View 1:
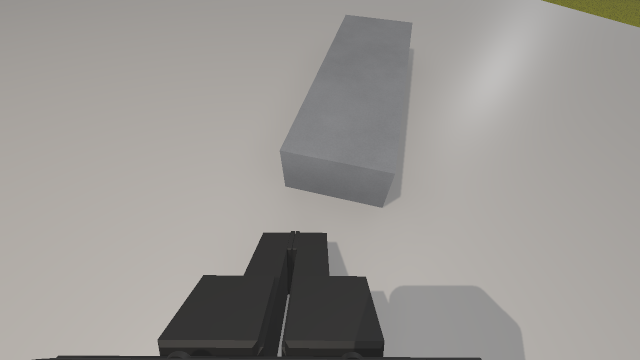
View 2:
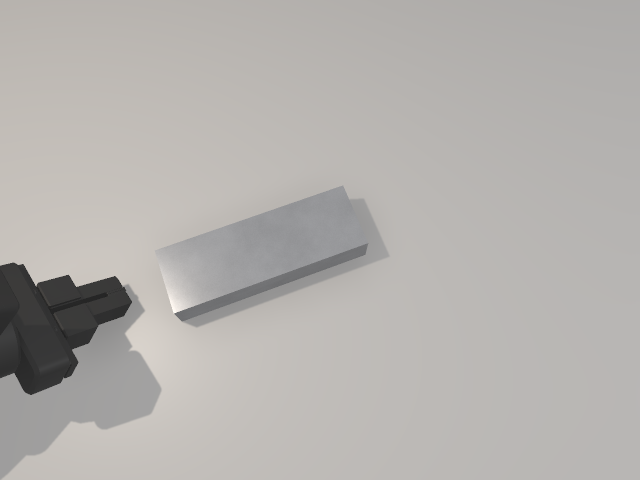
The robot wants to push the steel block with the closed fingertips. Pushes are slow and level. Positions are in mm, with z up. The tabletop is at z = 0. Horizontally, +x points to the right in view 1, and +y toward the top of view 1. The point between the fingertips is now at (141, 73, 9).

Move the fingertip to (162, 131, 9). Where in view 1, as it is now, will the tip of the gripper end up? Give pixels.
(337, 158)

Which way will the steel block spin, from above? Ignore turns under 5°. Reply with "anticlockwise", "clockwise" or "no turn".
no turn
